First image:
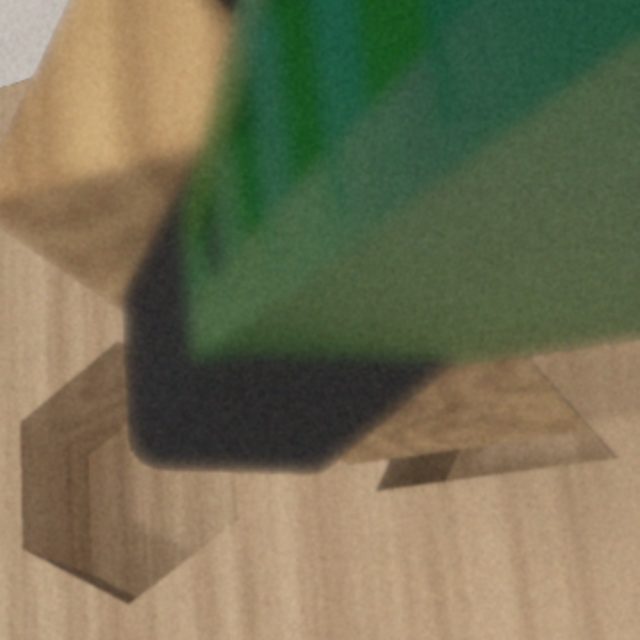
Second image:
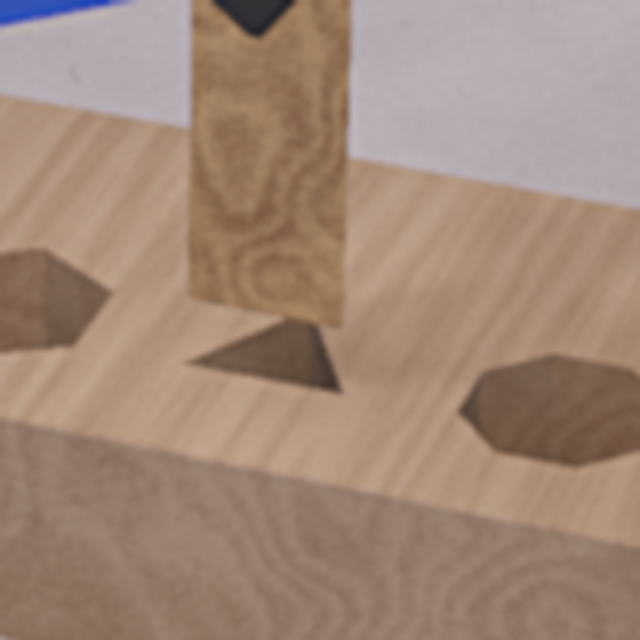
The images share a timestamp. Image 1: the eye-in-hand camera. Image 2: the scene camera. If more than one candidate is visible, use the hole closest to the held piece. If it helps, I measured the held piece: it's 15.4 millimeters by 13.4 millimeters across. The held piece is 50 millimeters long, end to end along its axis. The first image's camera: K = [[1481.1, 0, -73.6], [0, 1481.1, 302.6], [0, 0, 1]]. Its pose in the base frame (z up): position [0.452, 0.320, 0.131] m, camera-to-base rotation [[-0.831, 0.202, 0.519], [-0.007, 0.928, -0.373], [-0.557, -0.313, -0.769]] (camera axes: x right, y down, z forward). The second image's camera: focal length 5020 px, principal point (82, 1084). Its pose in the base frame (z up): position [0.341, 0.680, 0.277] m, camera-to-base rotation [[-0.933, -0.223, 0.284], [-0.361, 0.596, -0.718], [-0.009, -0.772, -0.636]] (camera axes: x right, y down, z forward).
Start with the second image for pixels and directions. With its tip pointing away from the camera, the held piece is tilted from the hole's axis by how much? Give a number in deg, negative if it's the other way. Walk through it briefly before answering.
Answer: Tip at (280, 294)
20 mm back along its center line: (284, 105)
If it were straight, that would be at (284, 105)
The difference has a component of 0.2 px towards the camera
At about 5.27 px/mm, that's 0.2 / 5.27 = 0.0 mm
Its back end leans asin(0.0 / 20) = 0° that way
=> 0
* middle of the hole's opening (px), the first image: (482, 410)
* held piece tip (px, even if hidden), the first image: (457, 386)
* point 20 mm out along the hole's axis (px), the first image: (394, 325)
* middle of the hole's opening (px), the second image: (279, 355)
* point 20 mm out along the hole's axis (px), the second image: (282, 169)
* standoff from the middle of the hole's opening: 6.7 mm
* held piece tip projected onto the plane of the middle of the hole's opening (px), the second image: (279, 355)
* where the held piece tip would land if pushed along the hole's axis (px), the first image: (484, 412)

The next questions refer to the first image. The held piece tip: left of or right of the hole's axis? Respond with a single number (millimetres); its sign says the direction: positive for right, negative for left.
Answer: 0.1

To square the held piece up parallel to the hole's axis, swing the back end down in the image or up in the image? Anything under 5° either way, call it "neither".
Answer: neither
